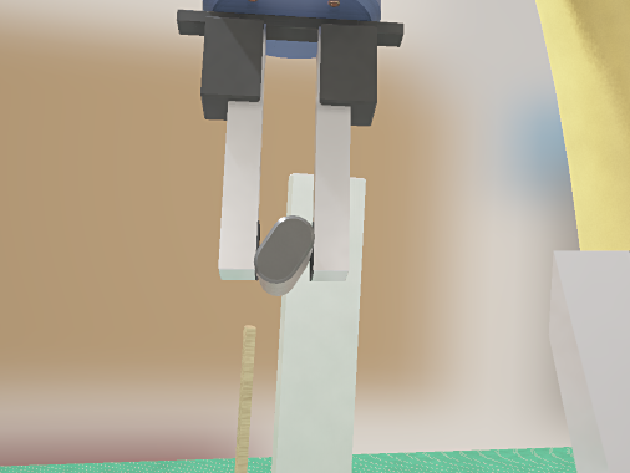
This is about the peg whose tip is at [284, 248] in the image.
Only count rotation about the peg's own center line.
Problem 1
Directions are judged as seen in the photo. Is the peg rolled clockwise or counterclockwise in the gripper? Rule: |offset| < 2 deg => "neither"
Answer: clockwise
